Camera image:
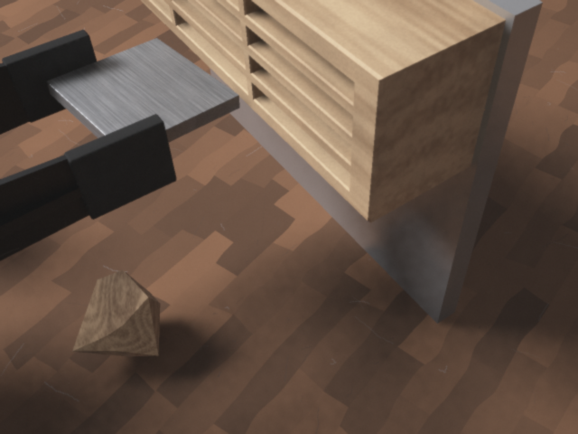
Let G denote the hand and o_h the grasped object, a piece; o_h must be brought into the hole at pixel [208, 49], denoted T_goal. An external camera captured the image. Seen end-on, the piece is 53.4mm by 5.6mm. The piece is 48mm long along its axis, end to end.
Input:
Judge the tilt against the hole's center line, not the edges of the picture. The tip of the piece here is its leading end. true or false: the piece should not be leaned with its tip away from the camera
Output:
true
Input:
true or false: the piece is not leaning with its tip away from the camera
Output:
false
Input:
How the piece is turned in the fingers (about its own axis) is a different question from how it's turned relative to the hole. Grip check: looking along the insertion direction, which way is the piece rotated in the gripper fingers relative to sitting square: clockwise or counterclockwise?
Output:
Counterclockwise
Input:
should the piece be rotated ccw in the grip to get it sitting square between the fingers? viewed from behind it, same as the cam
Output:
no
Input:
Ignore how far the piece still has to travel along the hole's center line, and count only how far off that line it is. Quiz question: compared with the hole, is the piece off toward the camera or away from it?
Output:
Away from it
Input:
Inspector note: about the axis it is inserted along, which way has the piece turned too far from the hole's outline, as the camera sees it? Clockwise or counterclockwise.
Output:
counterclockwise
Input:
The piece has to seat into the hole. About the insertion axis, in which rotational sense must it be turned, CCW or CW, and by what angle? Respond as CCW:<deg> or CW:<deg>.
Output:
CW:2
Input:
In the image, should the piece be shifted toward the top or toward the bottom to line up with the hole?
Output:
Toward the top
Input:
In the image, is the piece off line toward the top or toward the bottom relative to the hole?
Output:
Toward the bottom
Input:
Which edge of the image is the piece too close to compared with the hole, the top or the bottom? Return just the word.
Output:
bottom
